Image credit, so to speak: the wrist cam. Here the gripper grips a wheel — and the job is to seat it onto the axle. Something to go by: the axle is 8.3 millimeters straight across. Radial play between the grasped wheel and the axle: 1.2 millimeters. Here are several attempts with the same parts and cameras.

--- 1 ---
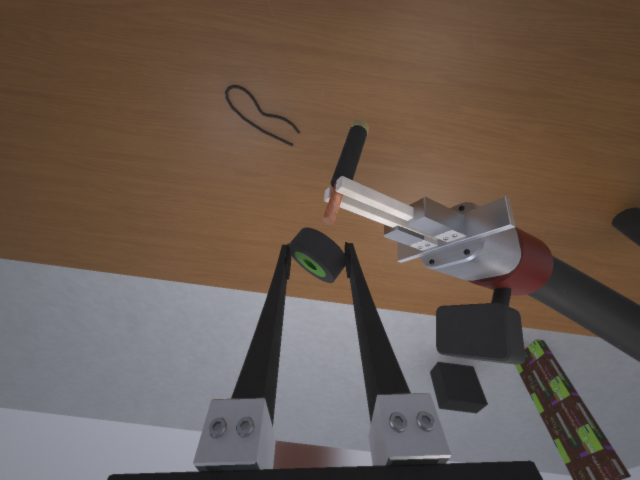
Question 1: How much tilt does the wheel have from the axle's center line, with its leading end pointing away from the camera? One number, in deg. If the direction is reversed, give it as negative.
-4
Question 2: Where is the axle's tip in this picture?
(328, 220)
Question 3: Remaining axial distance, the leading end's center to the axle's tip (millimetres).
18.0 mm

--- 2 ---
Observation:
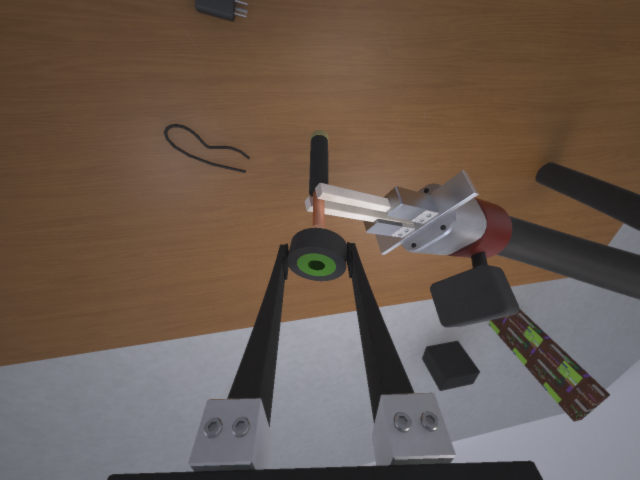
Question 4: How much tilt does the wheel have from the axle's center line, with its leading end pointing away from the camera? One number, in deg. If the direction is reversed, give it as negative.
9
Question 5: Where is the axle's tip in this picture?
(318, 227)
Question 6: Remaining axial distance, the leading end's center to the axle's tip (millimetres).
15.0 mm

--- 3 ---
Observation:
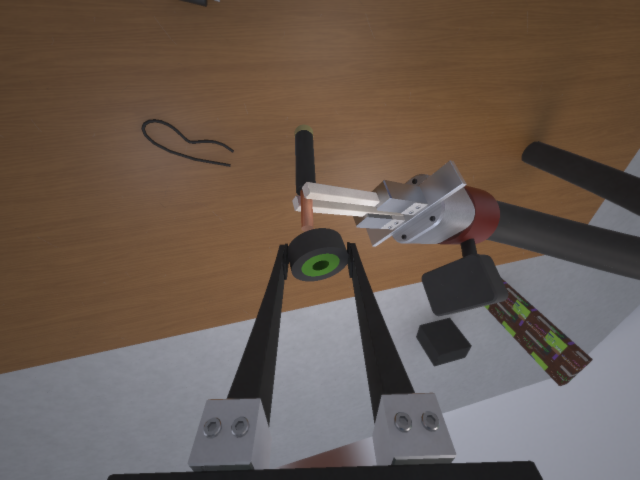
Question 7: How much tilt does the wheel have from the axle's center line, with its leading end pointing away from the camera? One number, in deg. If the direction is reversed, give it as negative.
9
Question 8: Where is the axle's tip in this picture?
(307, 228)
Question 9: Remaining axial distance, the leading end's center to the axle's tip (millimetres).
13.4 mm

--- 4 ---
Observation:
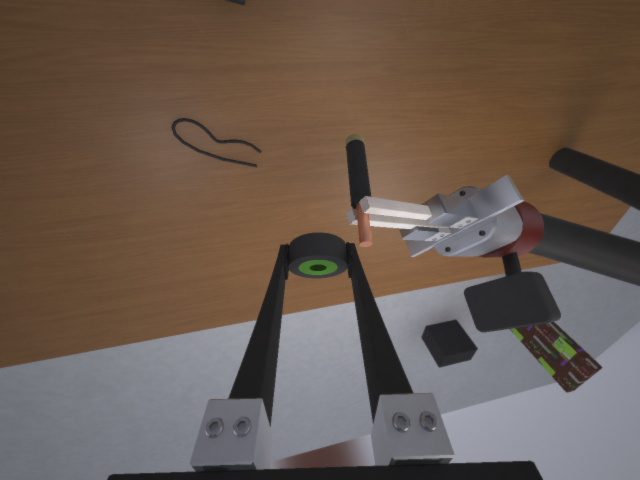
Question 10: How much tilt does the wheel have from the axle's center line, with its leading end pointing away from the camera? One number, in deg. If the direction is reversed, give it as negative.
1
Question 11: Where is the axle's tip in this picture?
(366, 244)
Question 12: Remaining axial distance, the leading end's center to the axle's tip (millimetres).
1.1 mm

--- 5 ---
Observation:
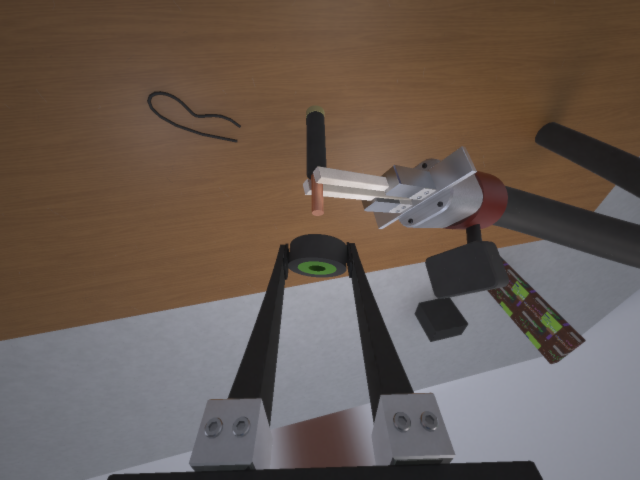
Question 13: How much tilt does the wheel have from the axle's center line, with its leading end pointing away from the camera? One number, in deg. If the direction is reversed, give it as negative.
2
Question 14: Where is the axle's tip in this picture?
(317, 213)
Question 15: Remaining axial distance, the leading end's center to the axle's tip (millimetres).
24.9 mm

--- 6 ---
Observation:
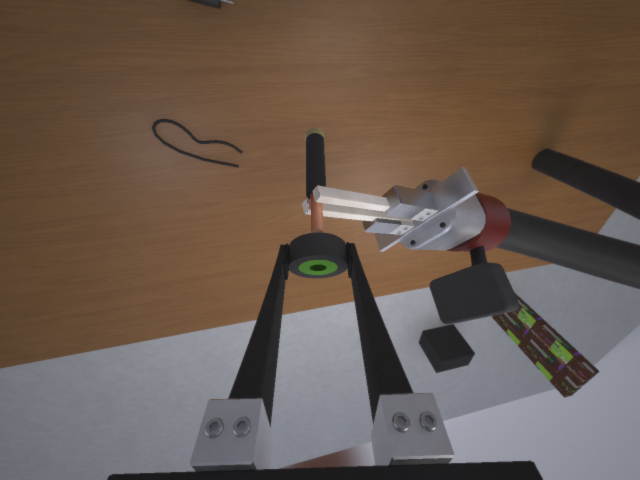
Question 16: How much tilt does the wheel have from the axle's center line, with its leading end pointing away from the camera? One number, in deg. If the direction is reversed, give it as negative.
0
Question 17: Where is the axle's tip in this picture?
(317, 232)
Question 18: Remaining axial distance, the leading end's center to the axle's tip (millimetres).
10.1 mm

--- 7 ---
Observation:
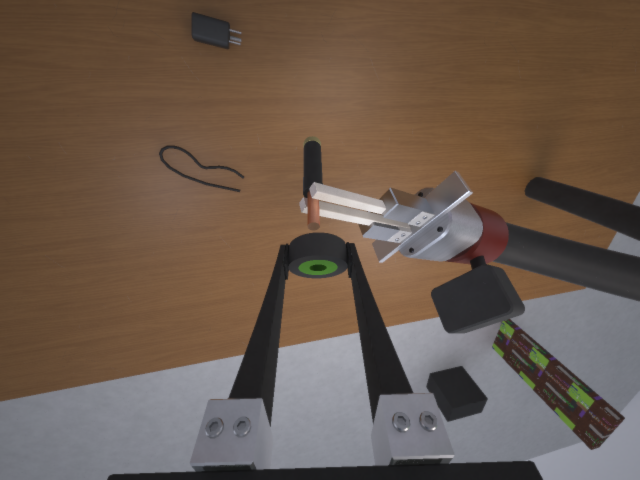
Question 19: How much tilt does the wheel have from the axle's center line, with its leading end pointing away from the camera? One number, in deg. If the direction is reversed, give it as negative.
-8
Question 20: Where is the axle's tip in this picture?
(313, 226)
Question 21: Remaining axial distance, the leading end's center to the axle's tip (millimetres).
13.2 mm

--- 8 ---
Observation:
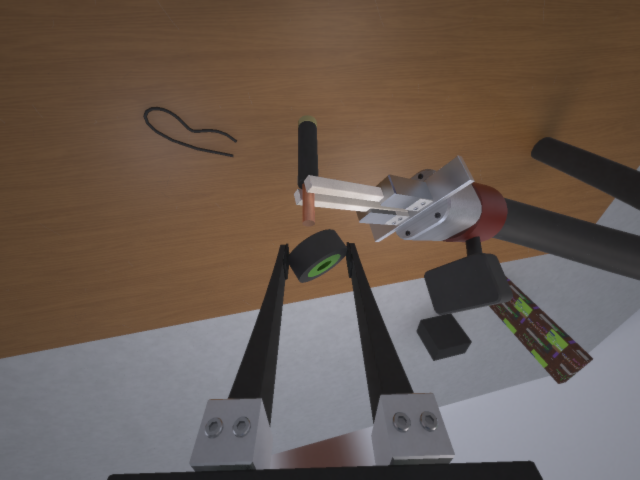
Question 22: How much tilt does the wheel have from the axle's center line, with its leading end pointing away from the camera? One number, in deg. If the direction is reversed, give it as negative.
-3
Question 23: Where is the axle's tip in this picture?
(308, 223)
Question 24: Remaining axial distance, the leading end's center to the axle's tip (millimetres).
14.6 mm
